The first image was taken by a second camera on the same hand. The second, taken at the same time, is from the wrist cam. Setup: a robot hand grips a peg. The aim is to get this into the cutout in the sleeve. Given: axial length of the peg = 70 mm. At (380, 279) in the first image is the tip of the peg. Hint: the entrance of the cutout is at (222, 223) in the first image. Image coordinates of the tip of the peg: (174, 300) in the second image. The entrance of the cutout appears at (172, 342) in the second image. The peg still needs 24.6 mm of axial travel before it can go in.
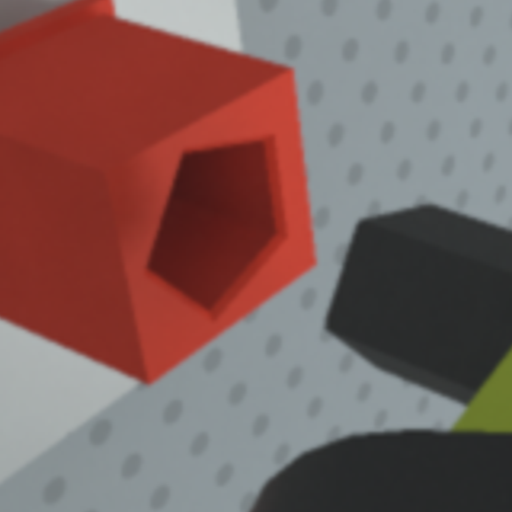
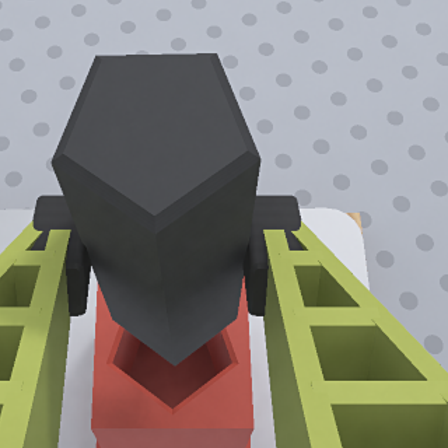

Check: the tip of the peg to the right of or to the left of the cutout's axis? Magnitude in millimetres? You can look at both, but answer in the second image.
0.6 mm right
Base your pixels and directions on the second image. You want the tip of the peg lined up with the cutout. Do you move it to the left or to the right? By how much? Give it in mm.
0.6 mm left
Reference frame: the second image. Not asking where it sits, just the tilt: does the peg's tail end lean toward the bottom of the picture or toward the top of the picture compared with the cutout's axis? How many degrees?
2° down
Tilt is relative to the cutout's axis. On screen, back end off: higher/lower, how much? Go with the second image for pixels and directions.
Lower, 2°
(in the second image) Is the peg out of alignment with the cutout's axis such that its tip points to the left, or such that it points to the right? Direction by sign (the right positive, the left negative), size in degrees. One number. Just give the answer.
1
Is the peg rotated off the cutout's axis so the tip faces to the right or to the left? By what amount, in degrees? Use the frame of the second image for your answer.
1° right
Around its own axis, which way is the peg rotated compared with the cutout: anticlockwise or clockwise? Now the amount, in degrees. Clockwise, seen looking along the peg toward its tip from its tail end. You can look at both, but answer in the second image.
0°
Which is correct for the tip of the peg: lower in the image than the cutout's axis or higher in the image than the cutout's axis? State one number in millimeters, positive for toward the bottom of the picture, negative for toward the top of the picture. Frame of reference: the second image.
-0.9
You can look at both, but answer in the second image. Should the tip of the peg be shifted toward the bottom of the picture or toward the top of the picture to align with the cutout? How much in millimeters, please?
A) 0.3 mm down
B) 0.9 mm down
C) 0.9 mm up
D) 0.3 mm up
B
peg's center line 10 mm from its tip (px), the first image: (445, 304)
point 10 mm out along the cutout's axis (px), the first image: (282, 245)
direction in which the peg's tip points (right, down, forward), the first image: [-0.83, -0.27, 0.48]
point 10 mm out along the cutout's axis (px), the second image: (171, 328)
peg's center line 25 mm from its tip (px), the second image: (169, 257)
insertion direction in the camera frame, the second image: [0.01, 0.52, 0.85]
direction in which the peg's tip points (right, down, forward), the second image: [0.04, 0.48, 0.87]
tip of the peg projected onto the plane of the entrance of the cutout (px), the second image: (175, 337)
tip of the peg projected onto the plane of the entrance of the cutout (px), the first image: (228, 224)
